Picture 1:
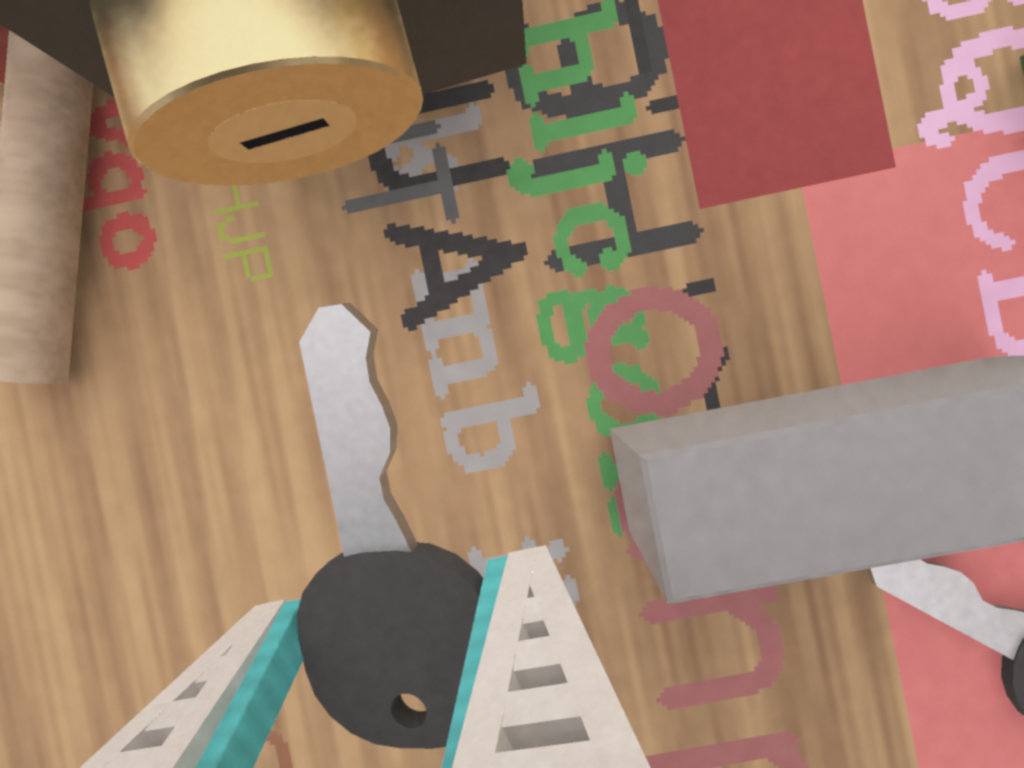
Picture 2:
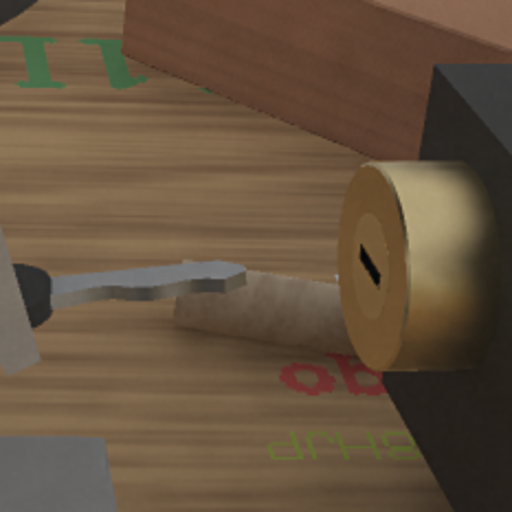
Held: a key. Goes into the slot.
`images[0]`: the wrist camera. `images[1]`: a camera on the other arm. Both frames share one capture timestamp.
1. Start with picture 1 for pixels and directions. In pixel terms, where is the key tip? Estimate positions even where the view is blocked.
x=334, y=304
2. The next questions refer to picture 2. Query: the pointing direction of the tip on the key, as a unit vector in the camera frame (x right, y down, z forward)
[1.00, -0.10, 0.03]
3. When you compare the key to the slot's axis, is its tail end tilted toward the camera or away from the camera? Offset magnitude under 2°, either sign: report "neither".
away
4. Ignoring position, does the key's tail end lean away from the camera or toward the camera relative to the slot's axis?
away
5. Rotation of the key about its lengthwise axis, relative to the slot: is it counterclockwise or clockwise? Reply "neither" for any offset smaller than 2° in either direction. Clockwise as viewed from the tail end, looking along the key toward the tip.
counterclockwise
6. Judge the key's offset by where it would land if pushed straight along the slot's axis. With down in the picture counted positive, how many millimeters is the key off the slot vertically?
0.8 mm
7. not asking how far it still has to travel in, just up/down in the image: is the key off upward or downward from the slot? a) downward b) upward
a
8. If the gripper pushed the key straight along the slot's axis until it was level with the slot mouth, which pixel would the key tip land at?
x=369, y=272
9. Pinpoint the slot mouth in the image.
x=370, y=266
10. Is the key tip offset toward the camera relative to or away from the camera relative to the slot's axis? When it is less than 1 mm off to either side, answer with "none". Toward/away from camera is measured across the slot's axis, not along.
none
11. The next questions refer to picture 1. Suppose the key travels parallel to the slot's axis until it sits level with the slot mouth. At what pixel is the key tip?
x=288, y=136
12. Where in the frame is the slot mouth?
x=285, y=133
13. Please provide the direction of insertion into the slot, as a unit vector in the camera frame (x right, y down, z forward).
[-0.26, -0.96, 0.00]
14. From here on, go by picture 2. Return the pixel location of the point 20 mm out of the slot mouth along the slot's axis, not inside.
x=222, y=268
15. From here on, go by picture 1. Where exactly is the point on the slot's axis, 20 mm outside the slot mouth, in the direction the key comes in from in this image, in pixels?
x=340, y=335
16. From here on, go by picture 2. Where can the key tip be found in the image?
x=245, y=274
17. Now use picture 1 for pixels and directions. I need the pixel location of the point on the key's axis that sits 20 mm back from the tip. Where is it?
x=373, y=500
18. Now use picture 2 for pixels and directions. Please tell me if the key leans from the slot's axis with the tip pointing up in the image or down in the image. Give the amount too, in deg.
5° up
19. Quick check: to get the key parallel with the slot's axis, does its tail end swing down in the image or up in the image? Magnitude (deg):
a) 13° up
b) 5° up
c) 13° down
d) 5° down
b
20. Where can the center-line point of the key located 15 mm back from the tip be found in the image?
x=130, y=286
